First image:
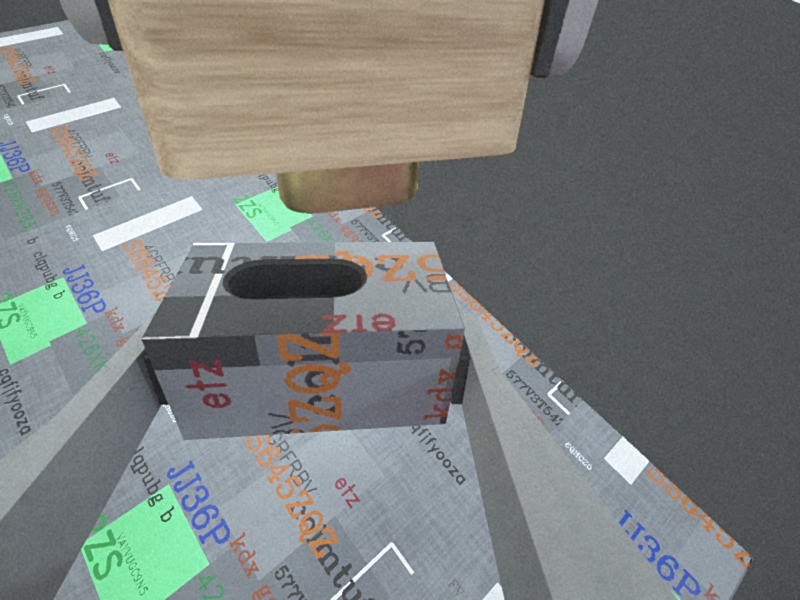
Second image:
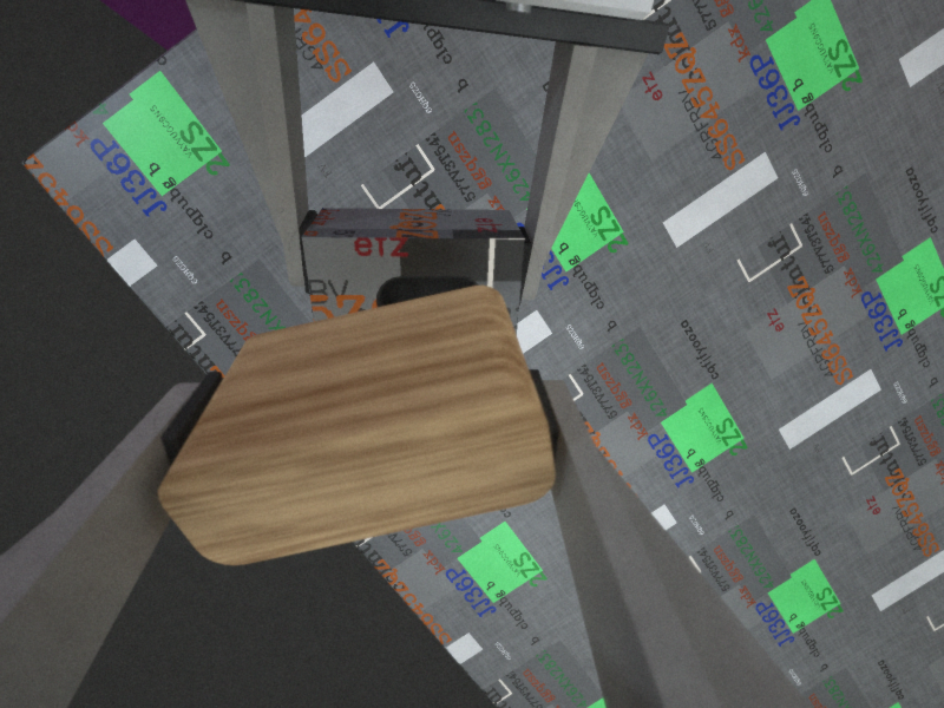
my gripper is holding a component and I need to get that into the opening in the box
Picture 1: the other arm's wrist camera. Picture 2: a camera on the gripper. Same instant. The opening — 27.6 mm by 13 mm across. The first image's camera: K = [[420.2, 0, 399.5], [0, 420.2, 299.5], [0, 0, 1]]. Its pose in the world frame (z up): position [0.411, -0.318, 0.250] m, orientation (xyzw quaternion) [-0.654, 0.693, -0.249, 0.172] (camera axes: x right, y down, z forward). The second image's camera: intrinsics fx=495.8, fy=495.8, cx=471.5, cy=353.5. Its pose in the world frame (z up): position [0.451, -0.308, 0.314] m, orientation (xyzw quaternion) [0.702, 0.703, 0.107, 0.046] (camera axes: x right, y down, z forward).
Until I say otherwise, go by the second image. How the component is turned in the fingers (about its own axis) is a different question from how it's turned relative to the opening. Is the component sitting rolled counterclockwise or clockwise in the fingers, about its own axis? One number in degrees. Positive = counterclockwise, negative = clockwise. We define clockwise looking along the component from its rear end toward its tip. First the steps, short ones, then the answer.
Across its tip, its midline runs from [334, 342] to [432, 321]
Square in the fingers, that would run from [331, 332] to [433, 330]
So it's rolled about 13° counterclockwise
=> 13
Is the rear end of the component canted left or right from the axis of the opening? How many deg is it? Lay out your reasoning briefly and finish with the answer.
Tip at [383, 331]
50 mm back along its center line: [364, 489]
If it were straight, that would be at [358, 486]
The difference has a component of 6.6 px right
At about 6.72 px/mm, that's 6.6 / 6.72 = 1.0 mm
Its rear end leans asin(1.0 / 50) = 1° that way, so its tip points left
=> 1° right
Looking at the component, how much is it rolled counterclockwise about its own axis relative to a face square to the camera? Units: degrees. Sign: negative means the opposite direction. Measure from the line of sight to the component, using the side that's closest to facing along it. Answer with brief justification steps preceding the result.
Across its tip, its midline runs from [334, 342] to [432, 321]
Square to the camera, that would run from [331, 325] to [433, 338]
So it's rolled about 22° counterclockwise
=> 22
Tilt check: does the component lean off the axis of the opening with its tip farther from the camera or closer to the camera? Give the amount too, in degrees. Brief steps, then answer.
Tip at [383, 331]
50 mm back along its center line: [364, 489]
If it were straight, that would be at [358, 486]
The difference has a component of 2.0 px farther from the camera
At about 4.78 px/mm, that's 2.0 / 4.78 = 0.4 mm
Its rear end leans asin(0.4 / 50) = 0° that way
=> 0°
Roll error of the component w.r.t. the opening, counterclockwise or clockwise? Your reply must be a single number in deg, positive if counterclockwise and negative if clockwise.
13
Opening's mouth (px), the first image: [296, 277]
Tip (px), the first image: [350, 197]
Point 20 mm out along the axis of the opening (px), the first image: [286, 185]
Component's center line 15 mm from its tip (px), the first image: [347, 111]
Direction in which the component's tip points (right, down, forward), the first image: [-0.04, 0.80, 0.60]
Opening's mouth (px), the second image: [431, 301]
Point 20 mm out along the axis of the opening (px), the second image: [431, 336]
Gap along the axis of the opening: 17.9 mm
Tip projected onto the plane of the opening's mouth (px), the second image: [388, 300]
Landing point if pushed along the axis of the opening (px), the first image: [351, 277]
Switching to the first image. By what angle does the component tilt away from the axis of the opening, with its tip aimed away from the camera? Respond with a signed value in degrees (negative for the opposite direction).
-1
